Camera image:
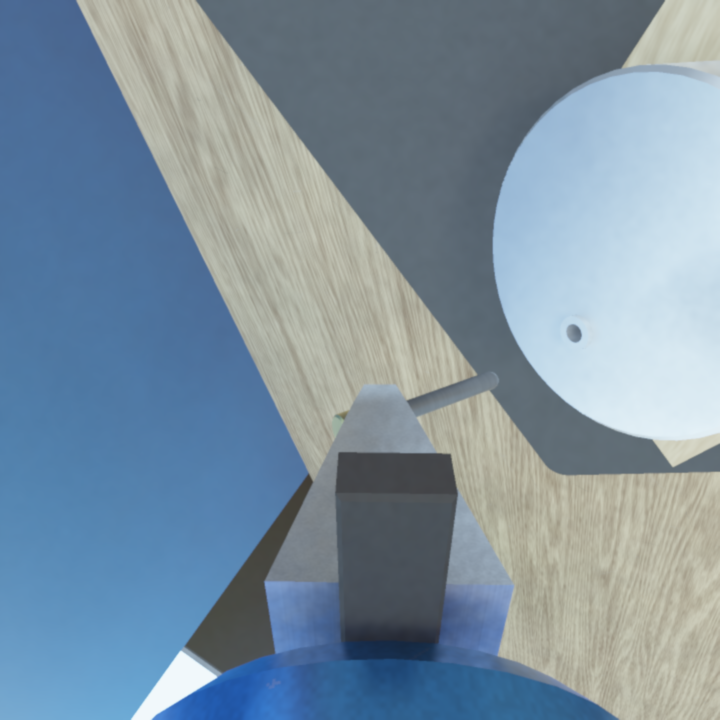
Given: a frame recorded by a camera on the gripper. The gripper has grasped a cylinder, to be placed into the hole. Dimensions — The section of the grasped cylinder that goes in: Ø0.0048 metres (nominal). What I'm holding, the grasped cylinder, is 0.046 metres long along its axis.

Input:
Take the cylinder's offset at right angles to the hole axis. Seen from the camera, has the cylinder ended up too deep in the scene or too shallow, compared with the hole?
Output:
Too shallow
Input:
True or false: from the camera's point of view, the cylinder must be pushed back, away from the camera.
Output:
True
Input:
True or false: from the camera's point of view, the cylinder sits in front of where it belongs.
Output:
True
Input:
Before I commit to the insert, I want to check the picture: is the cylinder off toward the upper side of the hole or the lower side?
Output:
It's off toward the lower side in the picture.
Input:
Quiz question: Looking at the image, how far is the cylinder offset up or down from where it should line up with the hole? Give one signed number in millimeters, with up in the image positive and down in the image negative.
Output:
-4.5 mm
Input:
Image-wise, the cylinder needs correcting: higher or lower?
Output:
Higher
